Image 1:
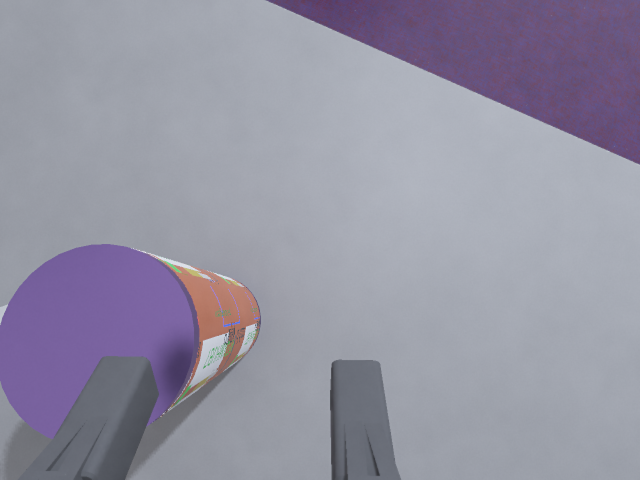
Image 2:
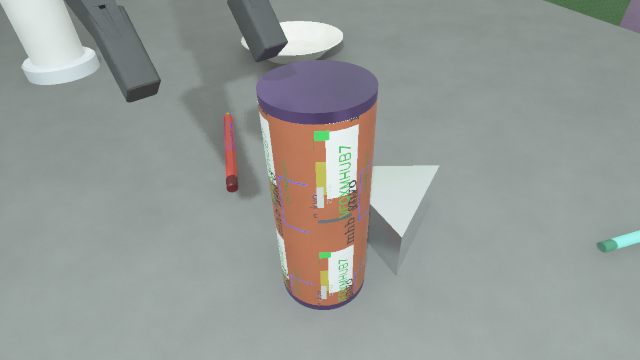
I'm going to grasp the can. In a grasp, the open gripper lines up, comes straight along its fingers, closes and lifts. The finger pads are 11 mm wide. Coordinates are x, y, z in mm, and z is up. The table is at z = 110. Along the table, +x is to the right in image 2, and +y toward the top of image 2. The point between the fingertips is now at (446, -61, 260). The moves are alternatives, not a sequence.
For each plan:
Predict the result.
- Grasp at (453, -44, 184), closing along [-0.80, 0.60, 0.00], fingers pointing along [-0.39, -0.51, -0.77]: A finger hits the can on the way in.
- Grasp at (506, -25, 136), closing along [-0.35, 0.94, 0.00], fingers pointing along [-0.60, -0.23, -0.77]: A finger hits the triangular steel block on the way in.
